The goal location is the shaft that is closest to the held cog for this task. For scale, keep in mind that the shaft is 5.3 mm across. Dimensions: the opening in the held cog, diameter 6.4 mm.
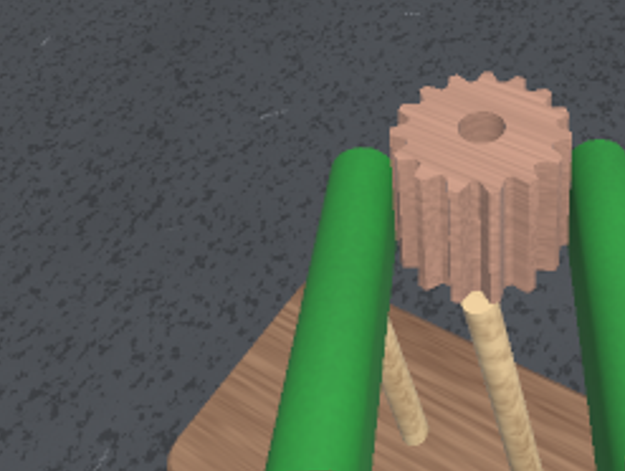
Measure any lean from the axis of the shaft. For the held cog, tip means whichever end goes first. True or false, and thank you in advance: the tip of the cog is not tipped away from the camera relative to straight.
True
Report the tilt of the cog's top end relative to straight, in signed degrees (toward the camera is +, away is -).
-4°
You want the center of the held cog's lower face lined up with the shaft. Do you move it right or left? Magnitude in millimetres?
3 mm left
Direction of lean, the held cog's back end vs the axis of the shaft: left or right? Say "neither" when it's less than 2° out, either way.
right
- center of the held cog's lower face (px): (482, 231)
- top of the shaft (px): (478, 297)
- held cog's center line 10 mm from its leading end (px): (482, 175)
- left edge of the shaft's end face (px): (461, 303)
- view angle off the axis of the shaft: 36°
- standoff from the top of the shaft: 14 mm
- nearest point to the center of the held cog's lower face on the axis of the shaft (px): (461, 234)
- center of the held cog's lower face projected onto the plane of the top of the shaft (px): (499, 294)
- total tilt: 11°
